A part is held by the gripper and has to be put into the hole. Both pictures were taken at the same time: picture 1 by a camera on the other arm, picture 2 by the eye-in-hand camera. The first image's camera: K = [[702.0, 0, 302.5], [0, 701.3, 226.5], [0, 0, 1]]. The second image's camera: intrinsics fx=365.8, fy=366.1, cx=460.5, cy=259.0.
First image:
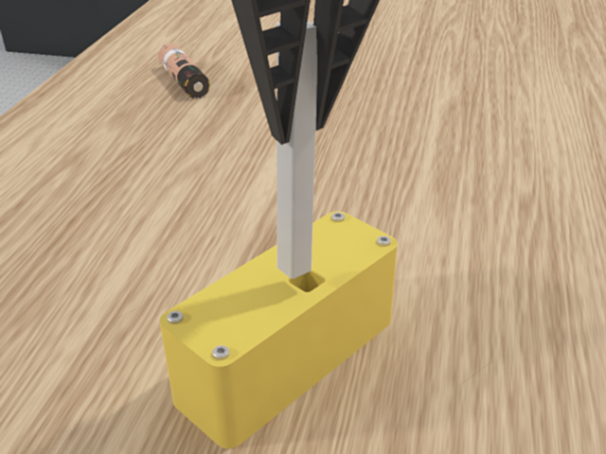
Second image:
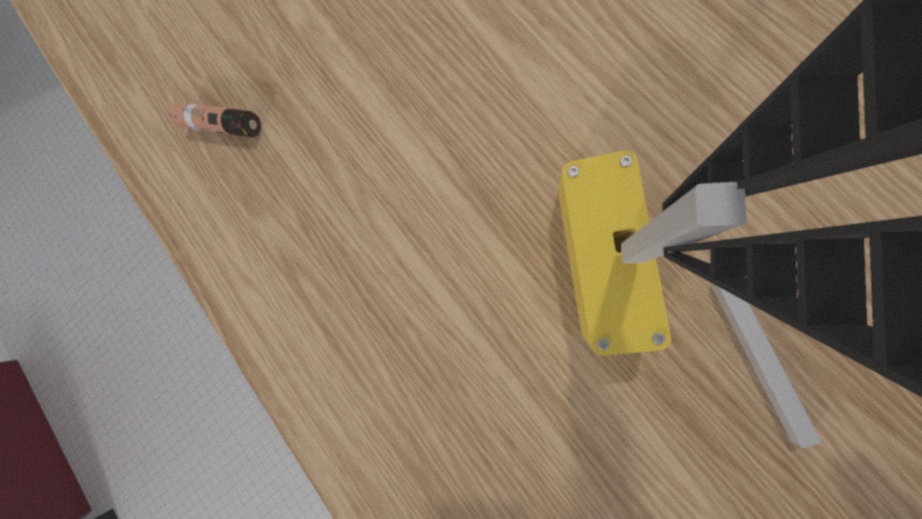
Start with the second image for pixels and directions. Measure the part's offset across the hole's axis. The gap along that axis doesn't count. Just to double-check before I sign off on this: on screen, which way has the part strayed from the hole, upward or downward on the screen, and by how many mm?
Downward, 6 mm
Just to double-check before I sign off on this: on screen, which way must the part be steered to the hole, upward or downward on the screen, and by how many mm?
Upward, 6 mm
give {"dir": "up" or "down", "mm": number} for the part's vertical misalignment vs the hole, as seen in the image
{"dir": "down", "mm": 6}
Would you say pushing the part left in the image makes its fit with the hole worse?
No
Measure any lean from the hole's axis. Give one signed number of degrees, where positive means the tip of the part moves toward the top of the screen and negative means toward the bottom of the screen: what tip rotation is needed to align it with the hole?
3
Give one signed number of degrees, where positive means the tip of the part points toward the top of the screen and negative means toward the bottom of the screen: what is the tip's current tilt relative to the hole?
-3
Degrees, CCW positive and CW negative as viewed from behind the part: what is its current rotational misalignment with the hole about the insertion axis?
-8°
